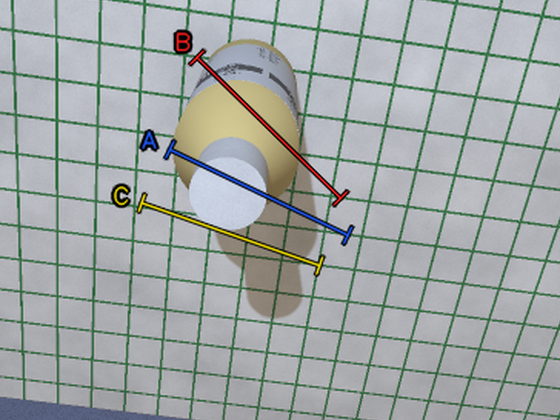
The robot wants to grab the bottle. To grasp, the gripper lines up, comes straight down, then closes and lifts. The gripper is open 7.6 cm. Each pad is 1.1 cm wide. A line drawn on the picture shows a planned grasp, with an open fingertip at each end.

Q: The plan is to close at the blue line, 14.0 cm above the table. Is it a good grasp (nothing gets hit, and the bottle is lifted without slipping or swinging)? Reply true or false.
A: true
